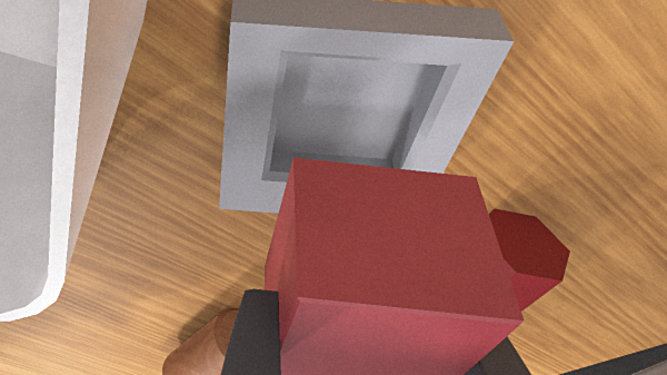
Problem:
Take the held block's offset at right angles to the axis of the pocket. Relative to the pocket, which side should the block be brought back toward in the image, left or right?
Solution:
Right

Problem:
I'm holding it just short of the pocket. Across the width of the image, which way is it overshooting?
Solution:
To the left.

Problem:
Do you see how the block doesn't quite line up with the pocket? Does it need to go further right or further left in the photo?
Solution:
It needs to go further right.

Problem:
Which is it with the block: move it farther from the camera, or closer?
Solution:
Move it farther from the camera, 3.8 mm.

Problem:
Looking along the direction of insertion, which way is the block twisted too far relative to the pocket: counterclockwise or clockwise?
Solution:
clockwise

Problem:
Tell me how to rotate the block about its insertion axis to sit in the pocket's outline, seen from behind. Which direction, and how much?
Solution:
Counterclockwise, 2 degrees
